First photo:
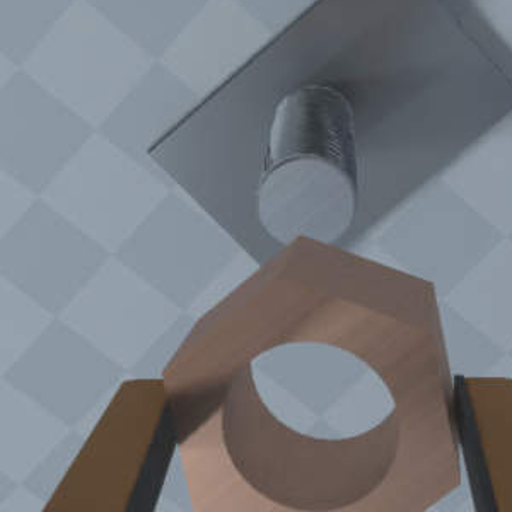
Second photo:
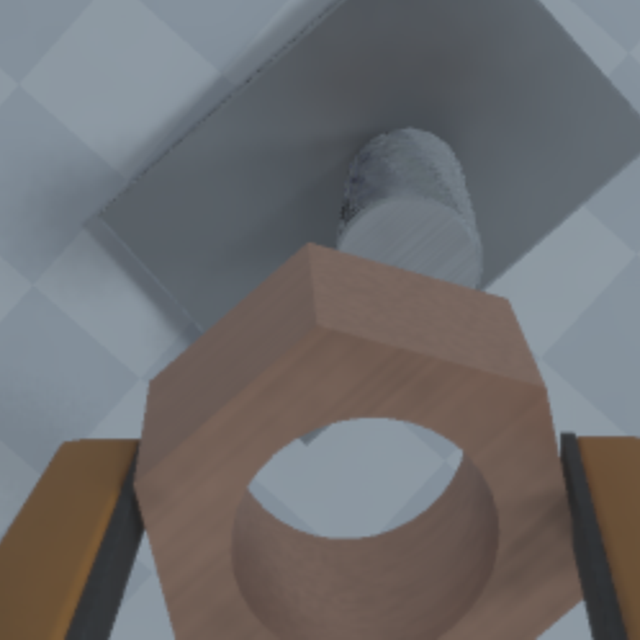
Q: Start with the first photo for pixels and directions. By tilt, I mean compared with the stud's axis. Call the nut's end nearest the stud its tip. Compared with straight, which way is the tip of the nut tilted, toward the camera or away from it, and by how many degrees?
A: Away from the camera, 7°

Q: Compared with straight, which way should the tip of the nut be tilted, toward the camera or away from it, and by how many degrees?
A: Toward the camera, 7°

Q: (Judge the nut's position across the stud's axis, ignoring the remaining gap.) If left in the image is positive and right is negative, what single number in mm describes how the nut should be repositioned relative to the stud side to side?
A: +5.3 mm

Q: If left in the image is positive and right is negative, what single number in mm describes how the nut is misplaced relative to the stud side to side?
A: -5.3 mm

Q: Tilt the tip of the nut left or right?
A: Left

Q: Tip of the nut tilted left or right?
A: Right
